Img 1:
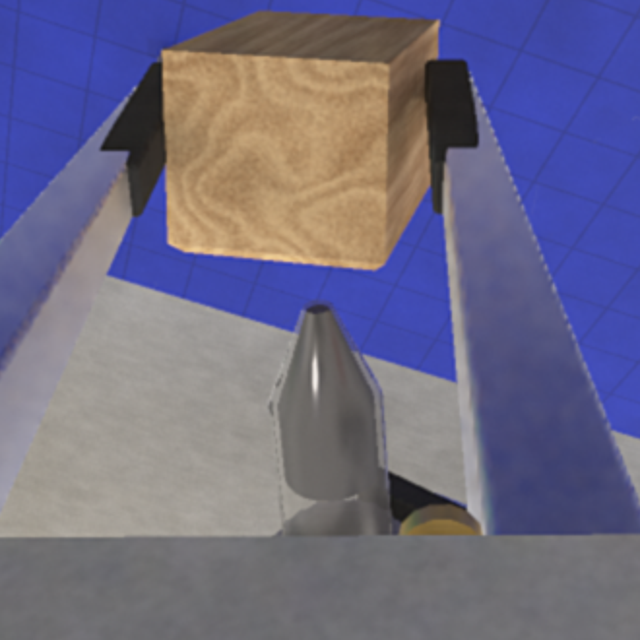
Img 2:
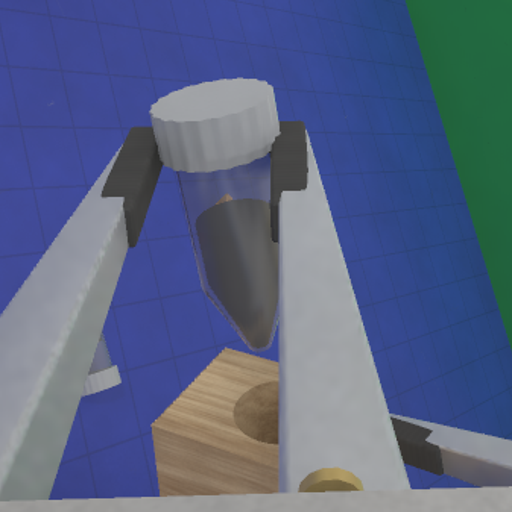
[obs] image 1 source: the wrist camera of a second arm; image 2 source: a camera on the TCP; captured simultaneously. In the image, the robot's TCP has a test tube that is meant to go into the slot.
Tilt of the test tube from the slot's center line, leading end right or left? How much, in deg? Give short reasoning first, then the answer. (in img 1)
Leading end at (317, 306)
30 mm back along its center line: (330, 456)
If it were straight, that would be at (316, 465)
The difference has a component of 13.9 px right
At about 5.66 px/mm, that's 13.9 / 5.66 = 2.5 mm
Its back end leans asin(2.5 / 30) = 5° that way, so its leading end points left
So: left, 5 degrees

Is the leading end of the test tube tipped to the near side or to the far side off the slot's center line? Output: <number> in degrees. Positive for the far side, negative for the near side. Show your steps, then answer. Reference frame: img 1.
Leading end at (317, 306)
30 mm back along its center line: (330, 456)
If it were straight, that would be at (316, 465)
The difference has a component of 7.8 px to the far side
At about 3.1 px/mm, that's 7.8 / 3.1 = 2.5 mm
Its back end leans asin(2.5 / 30) = 5° that way, so its leading end points to the near side
So: -5

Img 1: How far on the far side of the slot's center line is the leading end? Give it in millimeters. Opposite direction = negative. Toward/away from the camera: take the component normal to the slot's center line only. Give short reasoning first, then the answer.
Img 1: leading end at (317, 306), slot at (314, 227)
Img 2: leading end at (260, 345), slot at (281, 410)
Let g be the gap along the axis, d the offset away from img 1's camera, and s the offset to the right in img 1
s ≈ 0.6 mm
In img 1 it looks 13.4 mm out along the axis: 0.94 g - 0.33 d = 13.4
In img 2 it looks 14.4 mm out along the axis: 0.77 g + 0.44 d - 0.45 s = 14.4
Solving: g = 16.1 mm, d = 5.2 mm
So: 5.2
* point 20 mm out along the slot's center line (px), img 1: (314, 341)
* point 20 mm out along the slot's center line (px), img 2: (278, 337)
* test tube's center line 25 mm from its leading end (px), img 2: (241, 249)
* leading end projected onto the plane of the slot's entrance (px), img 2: (263, 402)
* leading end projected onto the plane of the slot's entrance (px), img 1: (318, 216)
